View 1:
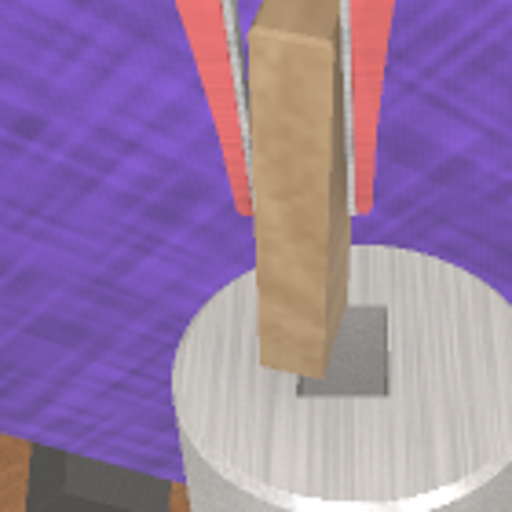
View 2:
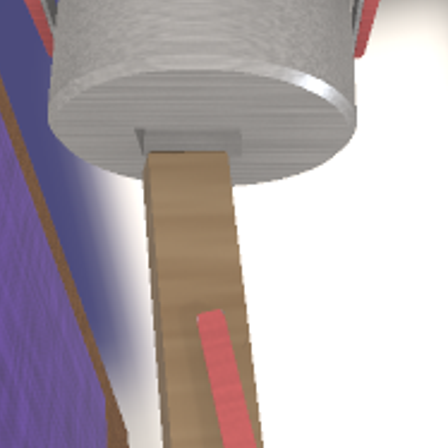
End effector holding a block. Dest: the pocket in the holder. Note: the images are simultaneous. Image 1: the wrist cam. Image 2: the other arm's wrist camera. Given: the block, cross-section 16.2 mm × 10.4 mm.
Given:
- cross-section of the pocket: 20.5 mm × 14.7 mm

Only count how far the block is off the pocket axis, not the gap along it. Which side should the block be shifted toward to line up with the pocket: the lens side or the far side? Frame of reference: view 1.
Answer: the lens side
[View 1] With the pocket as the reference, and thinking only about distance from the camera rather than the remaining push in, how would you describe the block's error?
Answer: Further from the camera than the target
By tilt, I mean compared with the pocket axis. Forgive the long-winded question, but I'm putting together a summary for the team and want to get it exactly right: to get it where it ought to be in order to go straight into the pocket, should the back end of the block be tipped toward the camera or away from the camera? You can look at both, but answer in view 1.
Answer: Away
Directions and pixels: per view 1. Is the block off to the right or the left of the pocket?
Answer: It's off to the left.
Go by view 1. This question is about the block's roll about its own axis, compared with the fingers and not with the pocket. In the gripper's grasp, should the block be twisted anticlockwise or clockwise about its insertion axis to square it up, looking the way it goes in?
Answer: Anticlockwise
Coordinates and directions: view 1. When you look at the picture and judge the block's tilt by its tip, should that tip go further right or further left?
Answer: The tip should go further right.
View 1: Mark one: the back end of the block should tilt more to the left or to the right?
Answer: left
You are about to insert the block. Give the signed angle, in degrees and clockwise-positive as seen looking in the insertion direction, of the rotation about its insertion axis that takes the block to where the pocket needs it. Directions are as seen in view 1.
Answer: -13.5°
